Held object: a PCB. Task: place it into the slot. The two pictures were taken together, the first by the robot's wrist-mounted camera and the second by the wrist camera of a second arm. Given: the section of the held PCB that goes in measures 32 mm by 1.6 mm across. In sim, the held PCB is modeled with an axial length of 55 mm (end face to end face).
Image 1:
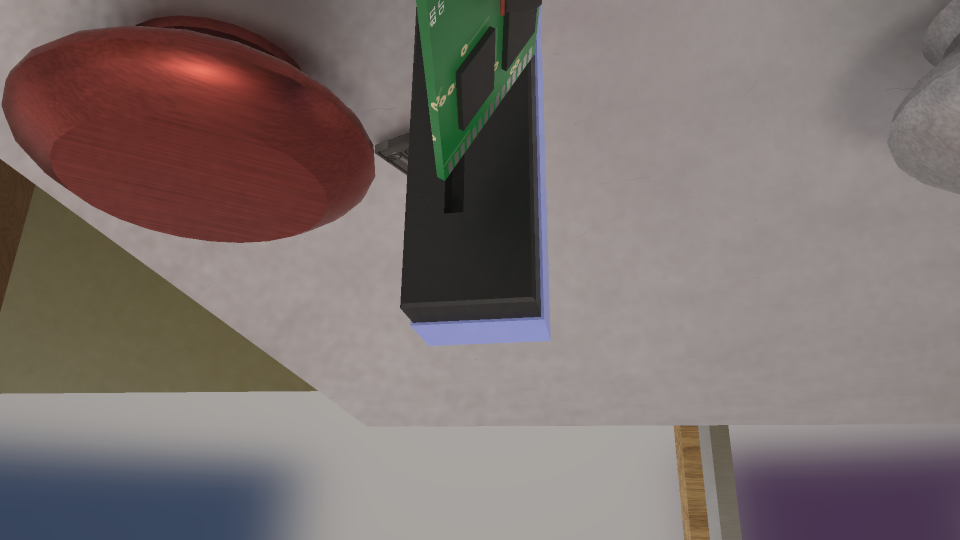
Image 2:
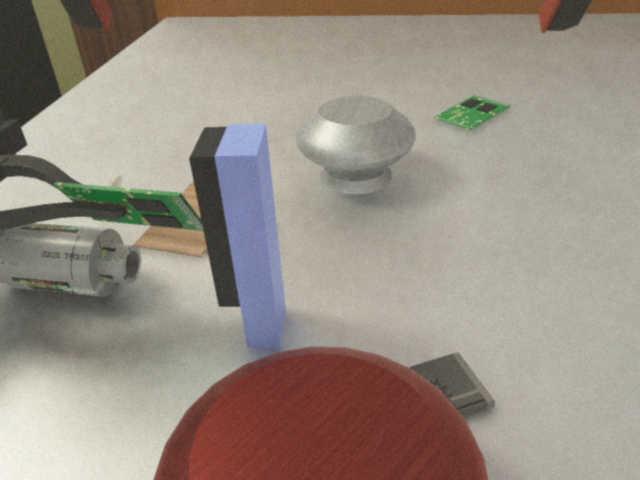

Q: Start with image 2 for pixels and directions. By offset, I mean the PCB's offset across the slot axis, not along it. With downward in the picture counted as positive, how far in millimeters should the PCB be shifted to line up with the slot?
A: +5 mm
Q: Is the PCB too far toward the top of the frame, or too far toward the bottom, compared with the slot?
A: Too far toward the top
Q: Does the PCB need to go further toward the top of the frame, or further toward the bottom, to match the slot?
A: Further toward the bottom
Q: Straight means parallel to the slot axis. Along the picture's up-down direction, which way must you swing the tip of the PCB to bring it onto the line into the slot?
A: Upward
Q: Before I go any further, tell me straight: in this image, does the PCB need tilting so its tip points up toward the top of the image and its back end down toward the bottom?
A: Yes
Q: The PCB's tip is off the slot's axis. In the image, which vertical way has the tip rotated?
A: Down
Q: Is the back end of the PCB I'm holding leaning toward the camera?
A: No.
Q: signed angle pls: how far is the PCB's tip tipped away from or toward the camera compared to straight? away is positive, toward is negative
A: -8°
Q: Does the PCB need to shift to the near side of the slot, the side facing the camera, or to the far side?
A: near
